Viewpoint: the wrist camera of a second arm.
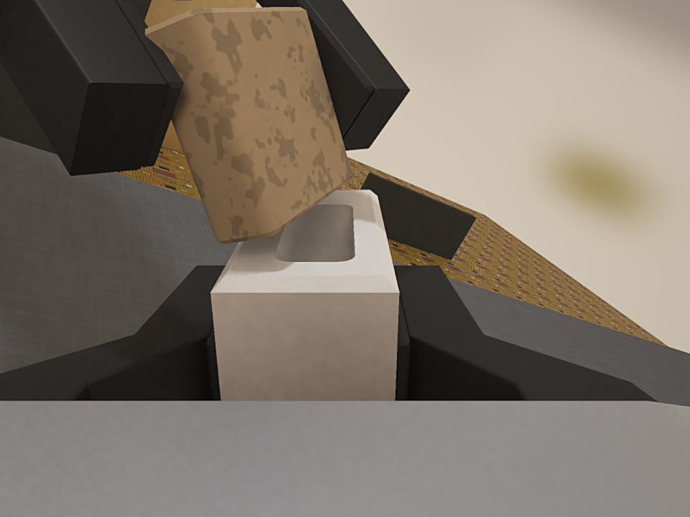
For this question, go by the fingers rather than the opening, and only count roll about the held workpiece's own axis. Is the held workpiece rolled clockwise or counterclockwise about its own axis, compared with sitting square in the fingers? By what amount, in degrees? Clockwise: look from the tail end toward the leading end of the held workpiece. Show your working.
Across its leading end, its midline runs from (270, 212) to (317, 203)
Square in the fingers, that would run from (276, 209) to (311, 206)
So it's rolled about 20° counterclockwise
Final answer: Counterclockwise, 20°
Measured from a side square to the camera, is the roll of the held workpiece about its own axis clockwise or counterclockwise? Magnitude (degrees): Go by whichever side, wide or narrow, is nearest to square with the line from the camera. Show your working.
Across its leading end, its midline runs from (270, 212) to (317, 203)
Square to the camera, that would run from (266, 216) to (320, 199)
So it's rolled about 32° clockwise
Final answer: Clockwise, 32°
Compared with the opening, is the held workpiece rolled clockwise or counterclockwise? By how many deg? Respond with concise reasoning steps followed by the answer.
Across its leading end, its midline runs from (270, 212) to (317, 203)
Matched to the opening, that would run from (266, 215) to (320, 200)
So it's rolled about 23° clockwise
Final answer: Clockwise, 23°
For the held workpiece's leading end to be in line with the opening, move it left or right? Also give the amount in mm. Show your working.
Leading end at (293, 208), opening at (319, 228)
Gap along the axis ≈ 4.4 mm
Pushed straight in, it lands at (294, 235)
Its miss has a component of 24.9 px left
Scale that way ≈ 6.42 px/mm
Offset = 24.9 / 6.42 = 3.9 mm
Final answer: Right, 3.9 mm
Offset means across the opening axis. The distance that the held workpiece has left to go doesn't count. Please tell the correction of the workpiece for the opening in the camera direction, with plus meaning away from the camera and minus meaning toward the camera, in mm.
+3.5 mm
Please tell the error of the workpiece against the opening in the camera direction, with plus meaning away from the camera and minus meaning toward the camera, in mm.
-3.5 mm
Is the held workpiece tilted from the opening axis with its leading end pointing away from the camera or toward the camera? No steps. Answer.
Toward
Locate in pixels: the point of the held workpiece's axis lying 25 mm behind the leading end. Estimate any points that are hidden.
(237, 35)
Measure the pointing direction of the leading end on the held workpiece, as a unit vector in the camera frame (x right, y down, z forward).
[0.27, 0.91, 0.30]
